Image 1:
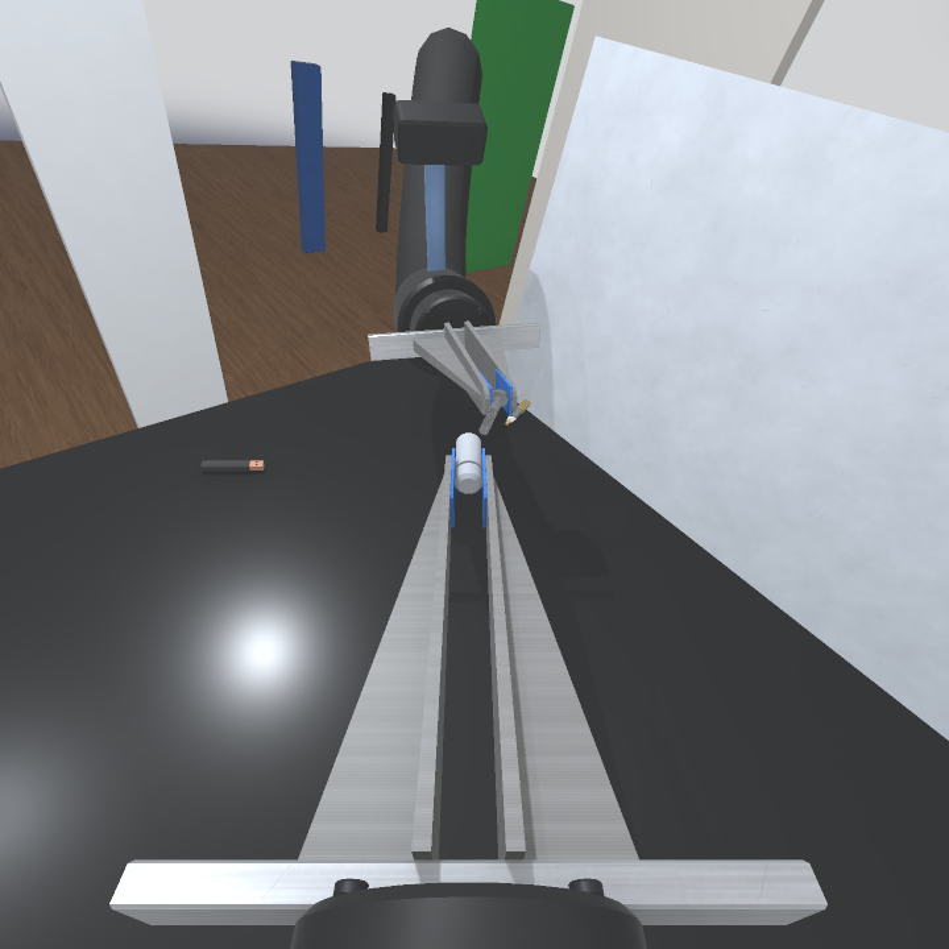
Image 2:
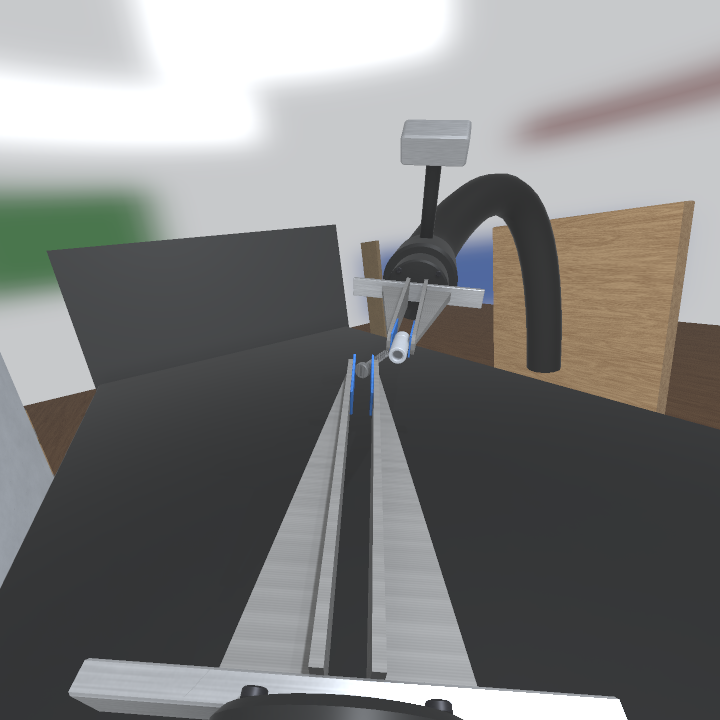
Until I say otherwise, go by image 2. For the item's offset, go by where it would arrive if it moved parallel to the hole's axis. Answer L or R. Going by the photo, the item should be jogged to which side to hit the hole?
R
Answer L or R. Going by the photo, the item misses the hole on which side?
L
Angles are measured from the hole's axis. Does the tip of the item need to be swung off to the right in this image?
No.
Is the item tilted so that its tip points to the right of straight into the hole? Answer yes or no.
yes
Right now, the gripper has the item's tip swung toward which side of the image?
Right
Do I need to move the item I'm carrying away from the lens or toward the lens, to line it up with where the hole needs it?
I need to move it away from the lens.
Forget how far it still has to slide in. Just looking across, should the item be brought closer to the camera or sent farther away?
farther away
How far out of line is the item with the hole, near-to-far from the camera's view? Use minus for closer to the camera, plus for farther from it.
-1 mm
